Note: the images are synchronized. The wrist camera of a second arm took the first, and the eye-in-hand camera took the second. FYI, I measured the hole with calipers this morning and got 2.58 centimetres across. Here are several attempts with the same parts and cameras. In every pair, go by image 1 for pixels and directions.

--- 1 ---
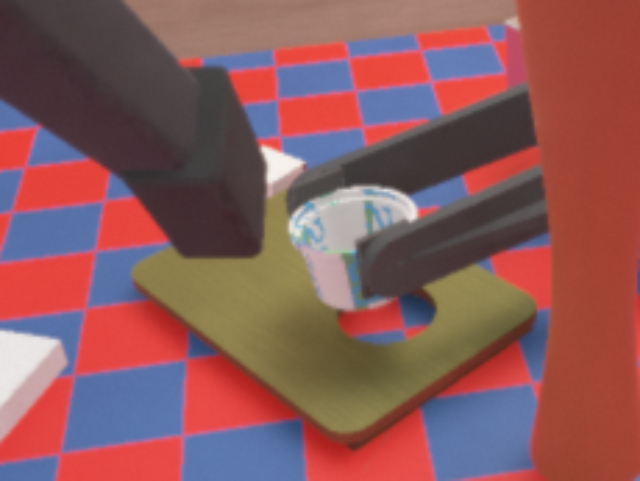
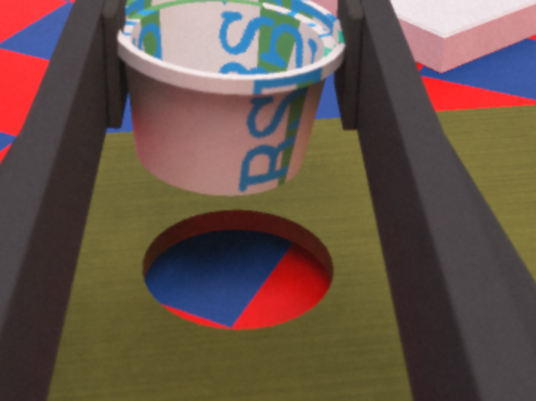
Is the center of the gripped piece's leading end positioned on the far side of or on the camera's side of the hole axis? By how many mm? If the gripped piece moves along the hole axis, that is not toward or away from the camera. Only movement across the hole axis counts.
Camera's side, 5.6 mm

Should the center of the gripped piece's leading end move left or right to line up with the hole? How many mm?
Right, 5.1 mm

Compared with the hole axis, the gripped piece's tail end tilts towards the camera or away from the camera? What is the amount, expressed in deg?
Away, 3 degrees

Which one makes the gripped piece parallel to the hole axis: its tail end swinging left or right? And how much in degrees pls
Right, 2 degrees
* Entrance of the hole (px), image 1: (386, 310)

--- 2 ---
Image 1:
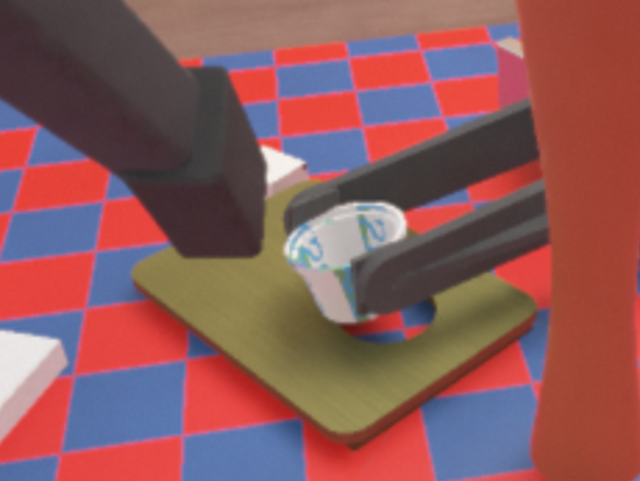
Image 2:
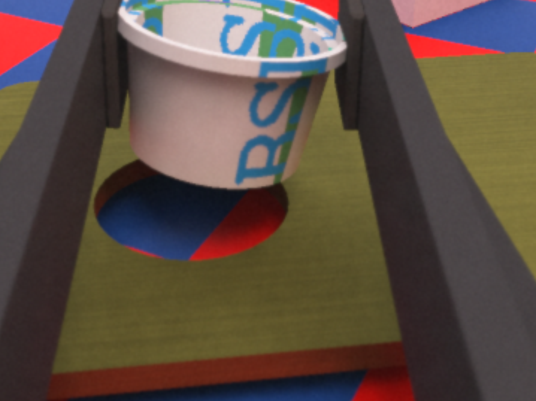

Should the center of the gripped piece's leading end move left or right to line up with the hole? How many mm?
Right, 5.2 mm

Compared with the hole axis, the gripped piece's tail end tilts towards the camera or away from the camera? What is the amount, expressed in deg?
Away, 4 degrees

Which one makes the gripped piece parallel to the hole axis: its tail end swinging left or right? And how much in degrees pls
Right, 9 degrees
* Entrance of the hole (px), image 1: (386, 310)

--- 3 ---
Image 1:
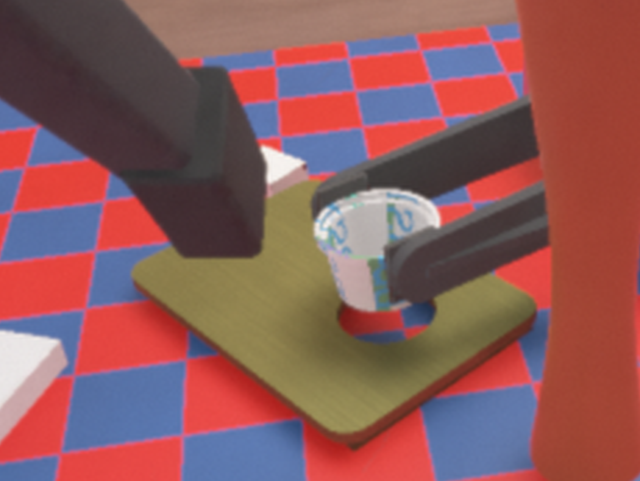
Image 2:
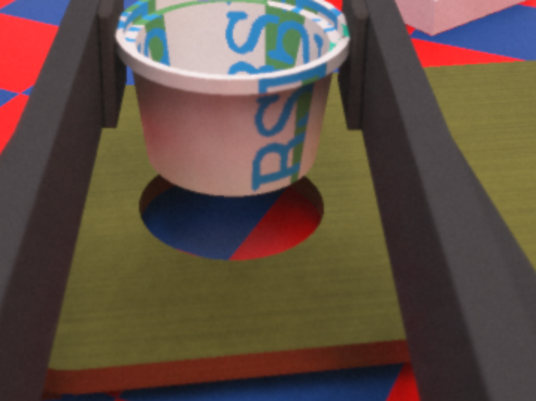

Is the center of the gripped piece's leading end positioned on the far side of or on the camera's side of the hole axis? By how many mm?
0.0 mm

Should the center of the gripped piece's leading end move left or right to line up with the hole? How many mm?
0.0 mm

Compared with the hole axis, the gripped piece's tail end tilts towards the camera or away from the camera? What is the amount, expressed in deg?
0 degrees

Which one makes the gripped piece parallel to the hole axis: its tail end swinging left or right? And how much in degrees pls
0 degrees
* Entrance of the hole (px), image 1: (386, 310)

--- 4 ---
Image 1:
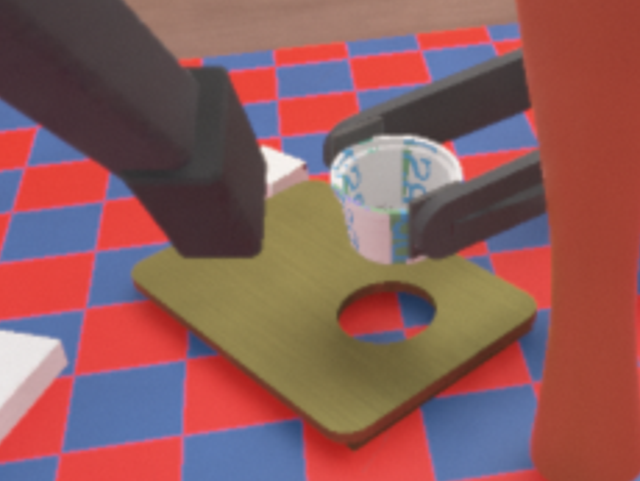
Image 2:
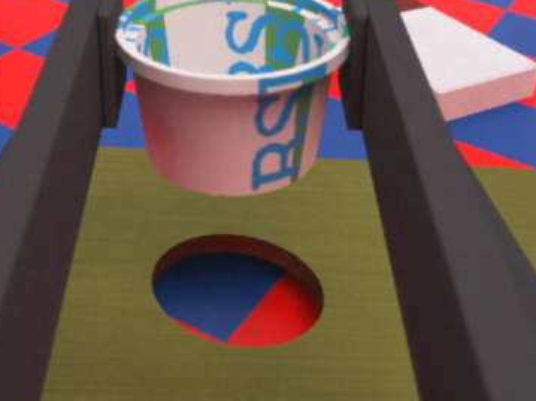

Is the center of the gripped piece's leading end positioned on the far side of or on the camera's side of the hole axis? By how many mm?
Camera's side, 2.1 mm

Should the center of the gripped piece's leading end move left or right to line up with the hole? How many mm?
Left, 4.5 mm

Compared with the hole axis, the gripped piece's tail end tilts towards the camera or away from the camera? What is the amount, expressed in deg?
Towards, 6 degrees

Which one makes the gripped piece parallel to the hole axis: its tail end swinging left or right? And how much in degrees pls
Left, 4 degrees
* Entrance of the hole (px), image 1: (386, 310)

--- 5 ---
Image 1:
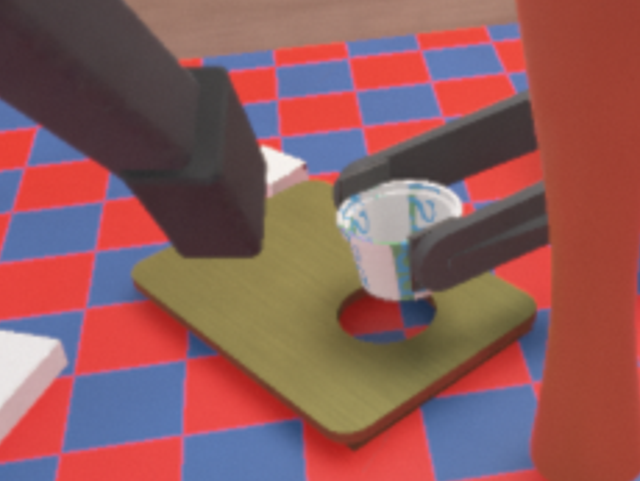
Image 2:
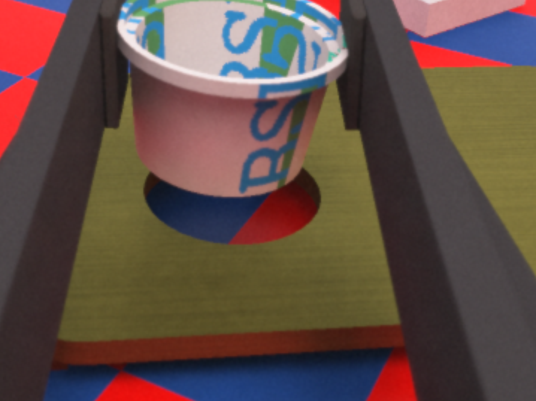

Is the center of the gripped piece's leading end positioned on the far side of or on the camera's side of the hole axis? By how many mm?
Far side, 0.8 mm

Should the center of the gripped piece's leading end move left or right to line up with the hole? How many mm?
Left, 6.0 mm

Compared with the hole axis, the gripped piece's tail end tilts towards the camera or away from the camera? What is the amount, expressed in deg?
Away, 3 degrees

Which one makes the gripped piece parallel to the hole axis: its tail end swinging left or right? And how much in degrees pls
Right, 1 degree
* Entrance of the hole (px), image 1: (386, 310)

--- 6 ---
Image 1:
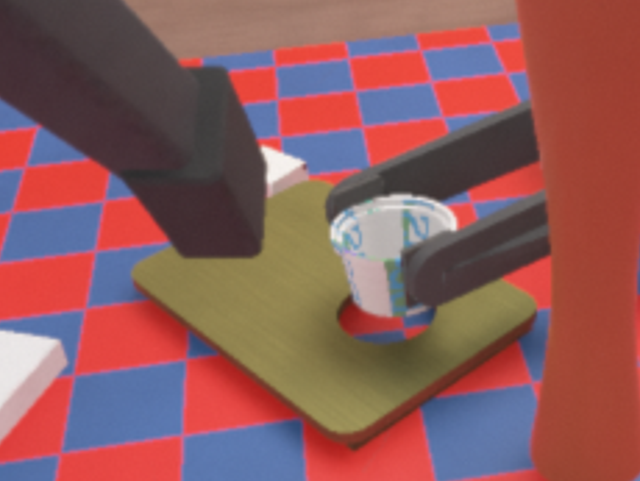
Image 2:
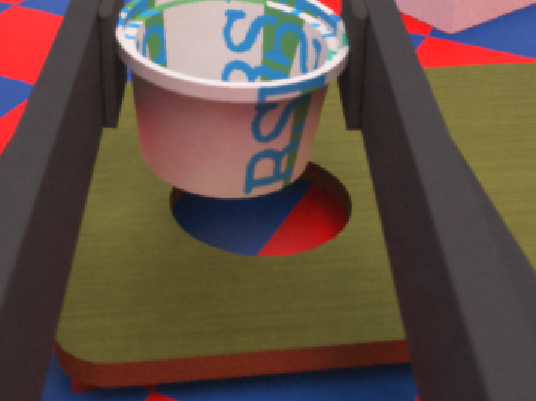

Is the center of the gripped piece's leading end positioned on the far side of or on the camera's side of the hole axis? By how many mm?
Camera's side, 3.9 mm

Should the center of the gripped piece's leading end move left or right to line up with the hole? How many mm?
Left, 3.7 mm

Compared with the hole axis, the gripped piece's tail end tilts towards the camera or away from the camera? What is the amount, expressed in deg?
Away, 3 degrees

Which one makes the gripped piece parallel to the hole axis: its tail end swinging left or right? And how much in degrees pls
0 degrees
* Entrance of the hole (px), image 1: (386, 310)
